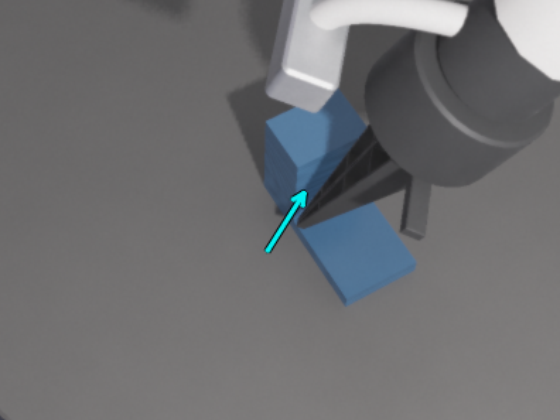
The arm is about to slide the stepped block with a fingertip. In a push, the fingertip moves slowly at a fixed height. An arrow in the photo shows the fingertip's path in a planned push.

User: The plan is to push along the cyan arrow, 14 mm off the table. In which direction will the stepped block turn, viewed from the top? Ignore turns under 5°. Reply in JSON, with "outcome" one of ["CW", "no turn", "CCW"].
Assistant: {"outcome": "CW"}
